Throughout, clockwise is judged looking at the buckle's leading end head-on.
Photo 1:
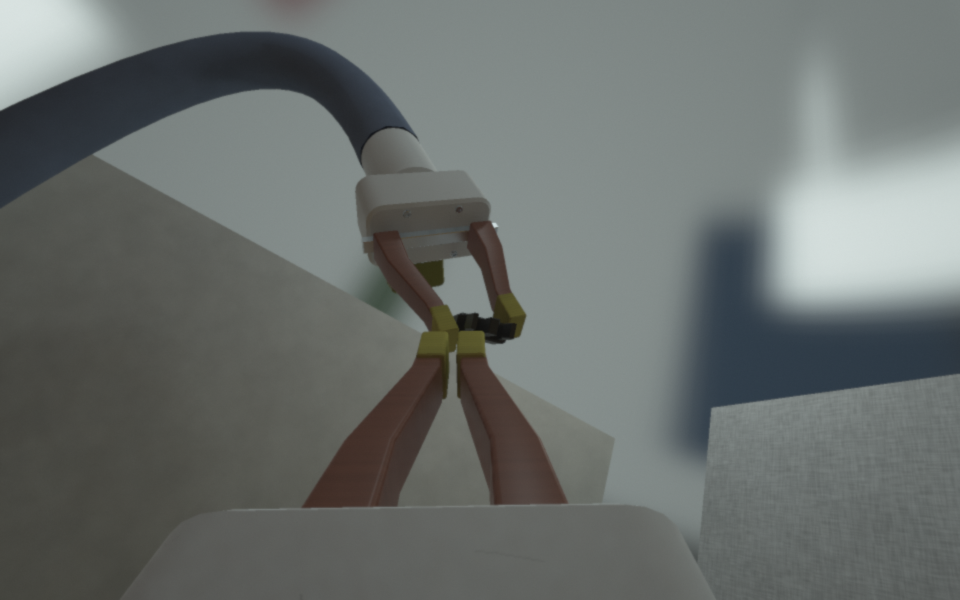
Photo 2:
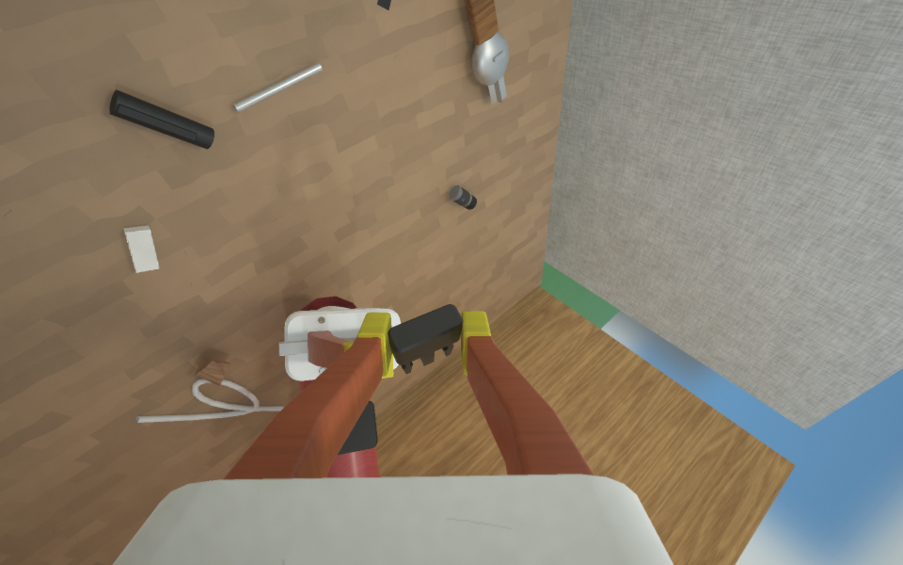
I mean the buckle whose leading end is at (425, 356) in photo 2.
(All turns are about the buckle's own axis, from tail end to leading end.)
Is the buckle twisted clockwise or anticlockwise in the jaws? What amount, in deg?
clockwise, 25 degrees
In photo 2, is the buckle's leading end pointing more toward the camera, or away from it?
away
